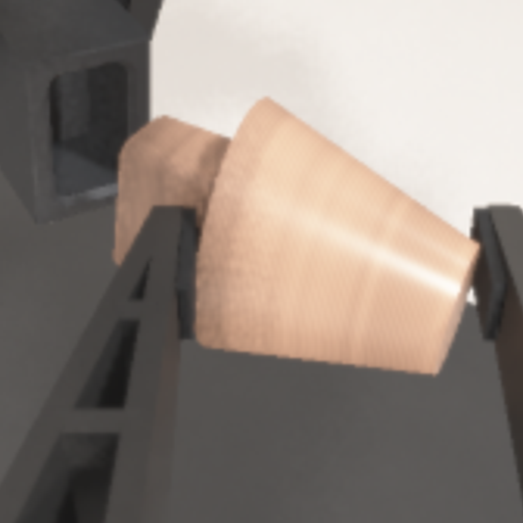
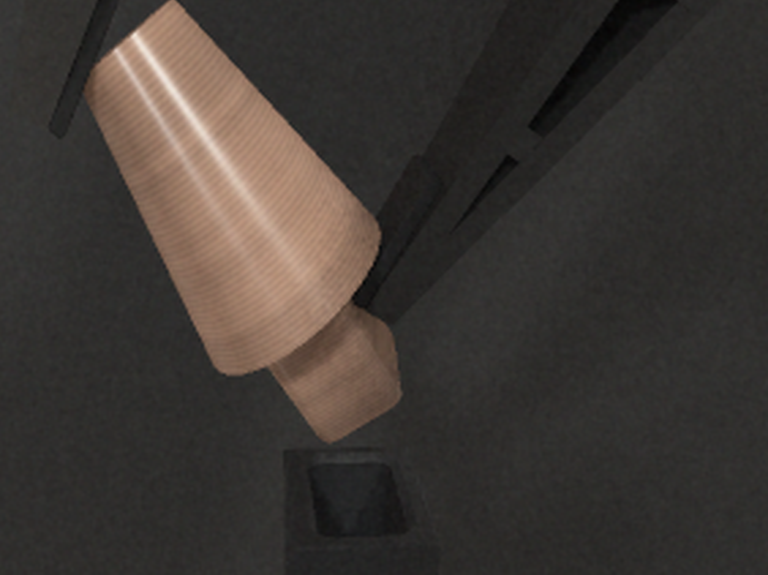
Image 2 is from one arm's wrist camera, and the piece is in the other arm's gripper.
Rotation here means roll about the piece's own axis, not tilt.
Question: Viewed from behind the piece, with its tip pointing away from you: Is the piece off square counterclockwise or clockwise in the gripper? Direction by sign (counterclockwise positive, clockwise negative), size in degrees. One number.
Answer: -18
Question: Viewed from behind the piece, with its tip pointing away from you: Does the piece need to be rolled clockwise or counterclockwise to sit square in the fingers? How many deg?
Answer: Counterclockwise, 18°
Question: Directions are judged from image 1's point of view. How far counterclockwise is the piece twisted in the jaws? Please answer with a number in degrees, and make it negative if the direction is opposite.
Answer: -18
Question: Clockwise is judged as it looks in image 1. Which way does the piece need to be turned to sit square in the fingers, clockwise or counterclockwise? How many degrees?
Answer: Counterclockwise, 18°
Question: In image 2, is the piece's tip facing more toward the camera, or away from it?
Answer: Away
